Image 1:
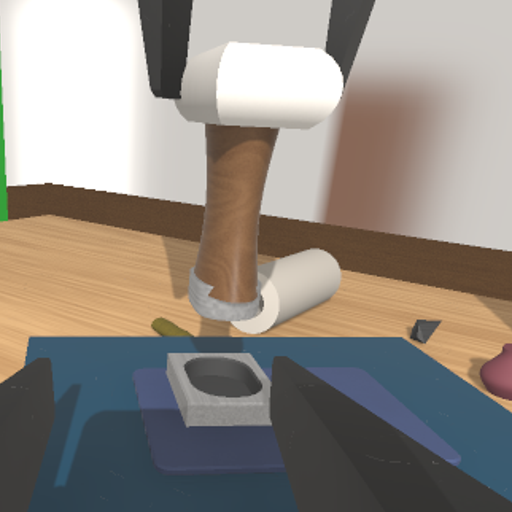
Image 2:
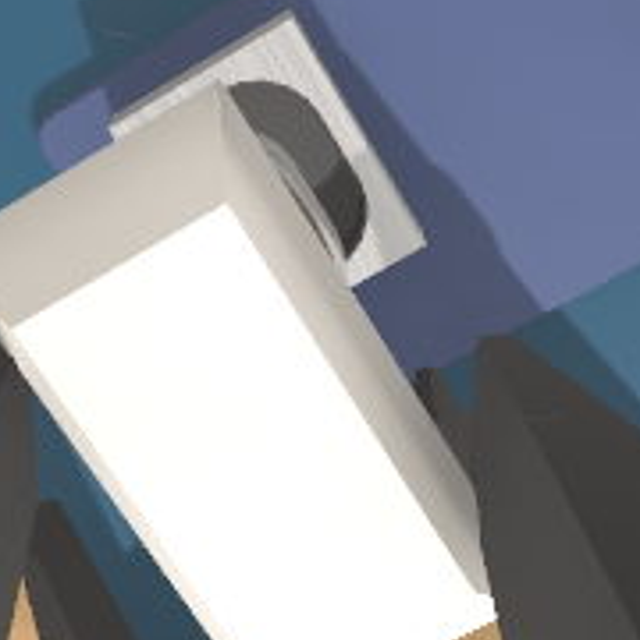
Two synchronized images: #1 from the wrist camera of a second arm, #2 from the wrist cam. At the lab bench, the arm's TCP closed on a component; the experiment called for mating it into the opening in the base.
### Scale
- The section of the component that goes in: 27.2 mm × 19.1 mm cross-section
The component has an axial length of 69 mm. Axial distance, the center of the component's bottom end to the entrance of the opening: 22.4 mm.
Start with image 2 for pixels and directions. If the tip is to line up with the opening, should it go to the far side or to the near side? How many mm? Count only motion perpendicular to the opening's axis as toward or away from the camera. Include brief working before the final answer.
Image 2: tip at (249, 230), opening at (269, 187)
Image 1: tip at (221, 307), opening at (222, 375)
Let g be the gap along the axis, d the offset away from image 2's camera, and s the offset to the right in image 2
s ≈ -2.8 mm
In image 2 it looks 5.3 mm out along the axis: 0.27 g + 0.96 d + 0.02 s = 5.3
In image 1 it looks 21.0 mm out along the axis: 0.91 g - 0.4 d - 0.09 s = 21.0
Solving: g = 22.5 mm, d = -0.7 mm
Answer: Far side, 0.7 mm
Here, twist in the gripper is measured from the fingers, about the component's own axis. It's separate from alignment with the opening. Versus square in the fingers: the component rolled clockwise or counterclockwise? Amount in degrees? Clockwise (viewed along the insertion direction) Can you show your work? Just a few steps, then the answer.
Across its tip, its midline runs from (188, 265) to (311, 194)
Square in the fingers, that would run from (177, 230) to (320, 229)
So it's rolled about 31° counterclockwise
Answer: Counterclockwise, 31°
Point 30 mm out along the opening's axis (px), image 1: (232, 285)
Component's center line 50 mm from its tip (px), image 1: (240, 133)
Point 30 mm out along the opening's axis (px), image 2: (272, 253)
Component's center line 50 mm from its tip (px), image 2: (249, 380)
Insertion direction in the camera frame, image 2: [0.02, -0.37, 0.93]
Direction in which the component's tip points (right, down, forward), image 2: [0.02, -0.37, 0.93]
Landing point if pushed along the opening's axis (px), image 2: (249, 182)
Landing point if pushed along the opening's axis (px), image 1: (214, 372)
